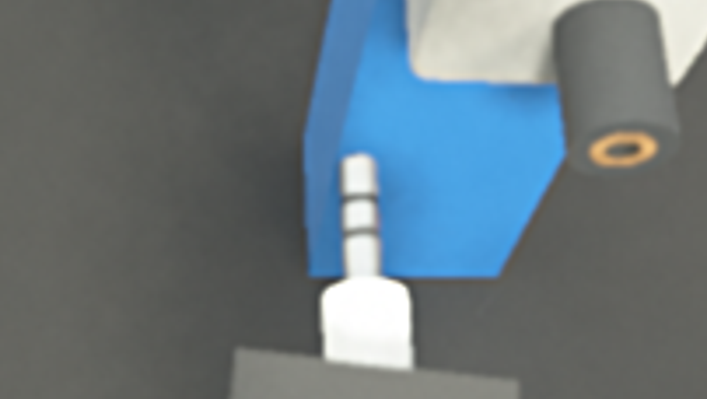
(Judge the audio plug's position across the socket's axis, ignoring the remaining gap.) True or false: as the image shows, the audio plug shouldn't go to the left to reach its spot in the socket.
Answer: True

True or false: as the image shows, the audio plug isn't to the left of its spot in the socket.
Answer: False

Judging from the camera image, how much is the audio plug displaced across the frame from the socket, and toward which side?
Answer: 26 mm toward the left

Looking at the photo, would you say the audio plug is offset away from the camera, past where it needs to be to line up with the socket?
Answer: No

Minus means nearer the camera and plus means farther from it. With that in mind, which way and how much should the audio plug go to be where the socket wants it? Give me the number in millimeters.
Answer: +7 mm
